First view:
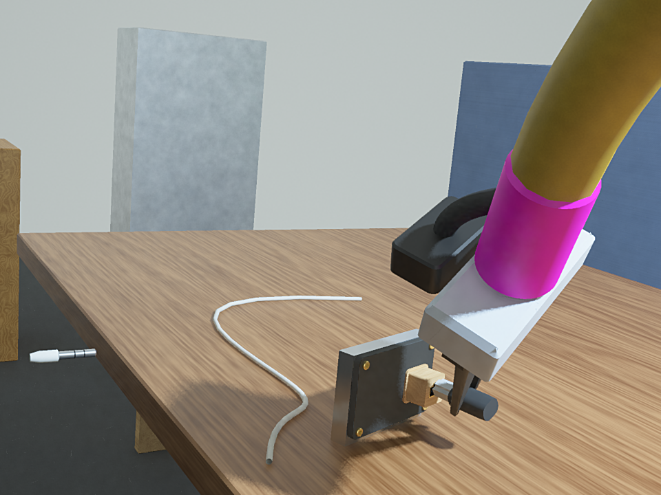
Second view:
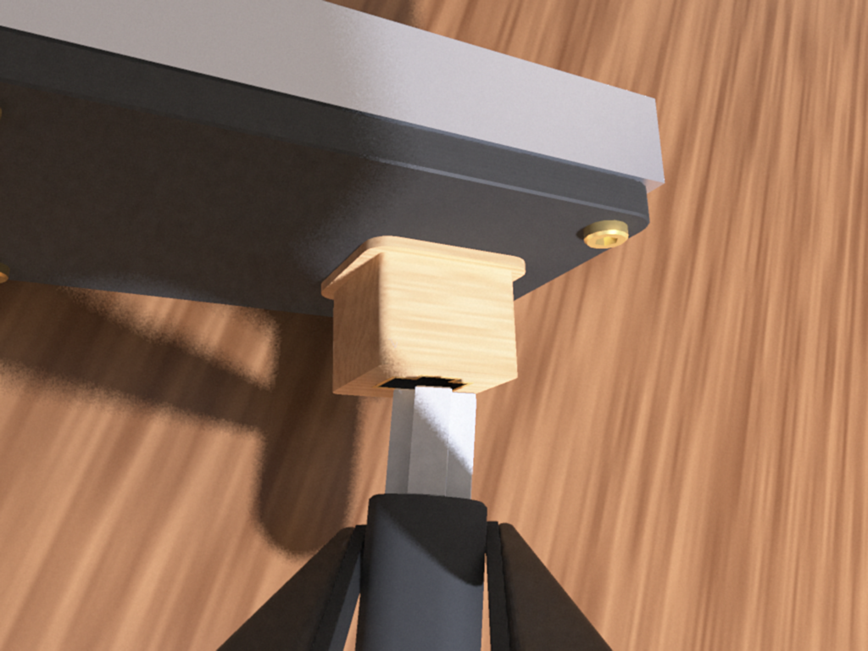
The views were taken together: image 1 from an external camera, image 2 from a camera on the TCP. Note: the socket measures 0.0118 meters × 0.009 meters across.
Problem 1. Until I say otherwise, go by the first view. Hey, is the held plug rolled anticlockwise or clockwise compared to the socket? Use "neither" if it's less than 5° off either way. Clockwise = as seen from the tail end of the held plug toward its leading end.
anticlockwise
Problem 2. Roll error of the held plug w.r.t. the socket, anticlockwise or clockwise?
anticlockwise
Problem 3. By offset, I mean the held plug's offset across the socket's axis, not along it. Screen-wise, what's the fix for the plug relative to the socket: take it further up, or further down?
Take it further down on the screen.
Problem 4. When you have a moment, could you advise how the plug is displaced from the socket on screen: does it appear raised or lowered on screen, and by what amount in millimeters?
Raised, 3.2 mm
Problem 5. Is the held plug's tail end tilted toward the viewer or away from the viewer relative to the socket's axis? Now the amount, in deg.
5° toward
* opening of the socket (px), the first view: (434, 390)
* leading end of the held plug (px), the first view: (438, 387)
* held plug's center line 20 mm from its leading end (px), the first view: (460, 396)
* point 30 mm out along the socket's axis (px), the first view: (471, 404)
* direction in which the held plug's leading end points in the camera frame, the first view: [-0.67, -0.21, 0.71]
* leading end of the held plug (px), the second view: (435, 395)
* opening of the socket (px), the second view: (422, 385)
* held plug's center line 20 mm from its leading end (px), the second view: (426, 537)
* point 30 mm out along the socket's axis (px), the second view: (426, 597)
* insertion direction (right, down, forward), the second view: [-0.02, -0.96, 0.28]
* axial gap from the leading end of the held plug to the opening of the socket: 2.2 mm
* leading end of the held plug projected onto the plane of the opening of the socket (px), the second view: (435, 381)
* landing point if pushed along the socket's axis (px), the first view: (435, 386)
